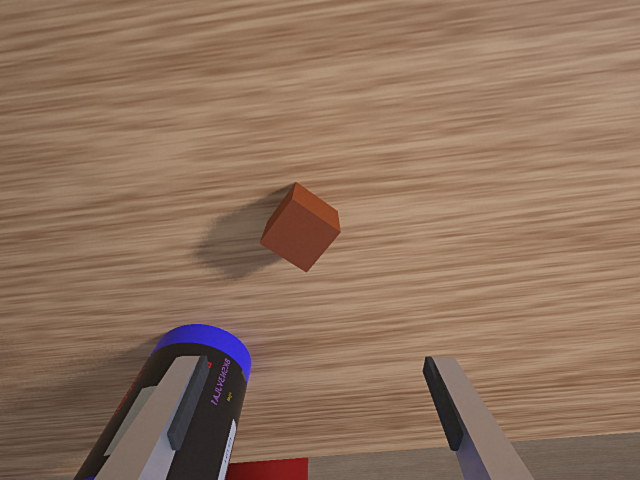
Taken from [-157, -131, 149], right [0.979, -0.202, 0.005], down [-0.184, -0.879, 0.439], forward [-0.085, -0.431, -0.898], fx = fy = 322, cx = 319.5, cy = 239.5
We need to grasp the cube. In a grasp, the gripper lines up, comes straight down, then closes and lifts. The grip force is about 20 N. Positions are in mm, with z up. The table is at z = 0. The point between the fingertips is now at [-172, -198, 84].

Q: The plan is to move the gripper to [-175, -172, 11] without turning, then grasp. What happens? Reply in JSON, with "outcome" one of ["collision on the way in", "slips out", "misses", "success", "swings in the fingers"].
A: {"outcome": "slips out"}
